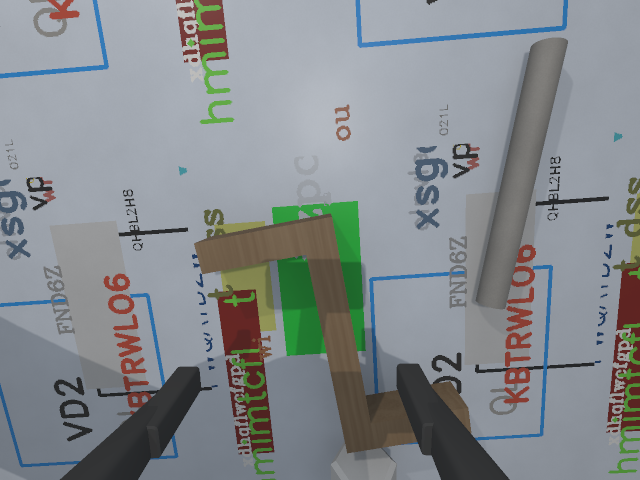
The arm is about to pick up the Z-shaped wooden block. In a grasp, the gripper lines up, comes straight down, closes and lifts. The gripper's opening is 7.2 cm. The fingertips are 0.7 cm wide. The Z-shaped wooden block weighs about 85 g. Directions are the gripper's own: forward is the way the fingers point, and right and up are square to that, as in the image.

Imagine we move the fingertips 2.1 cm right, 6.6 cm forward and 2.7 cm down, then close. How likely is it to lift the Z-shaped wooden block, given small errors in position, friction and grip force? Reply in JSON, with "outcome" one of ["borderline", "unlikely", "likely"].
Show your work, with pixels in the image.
Open fingertips: (284, 349) and (403, 347)
Their height above the table: 3.0 cm
Way in: clear.
Between the pads: nothing. They close 0.3 cm short of it.
Answer: {"outcome": "unlikely"}

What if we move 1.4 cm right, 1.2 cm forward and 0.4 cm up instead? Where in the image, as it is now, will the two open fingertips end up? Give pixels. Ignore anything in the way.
(246, 349) and (423, 347)

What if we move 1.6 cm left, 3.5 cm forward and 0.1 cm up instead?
(197, 331) and (345, 329)

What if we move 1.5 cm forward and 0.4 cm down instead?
(216, 364) and (387, 361)

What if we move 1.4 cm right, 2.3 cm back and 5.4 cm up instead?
(201, 243) and (479, 238)

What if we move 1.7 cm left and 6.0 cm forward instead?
(213, 312) and (339, 310)

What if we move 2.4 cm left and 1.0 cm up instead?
(133, 353) and (330, 350)

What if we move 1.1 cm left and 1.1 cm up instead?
(168, 350) and (366, 347)

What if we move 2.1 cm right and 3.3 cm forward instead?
(271, 334) and (422, 332)
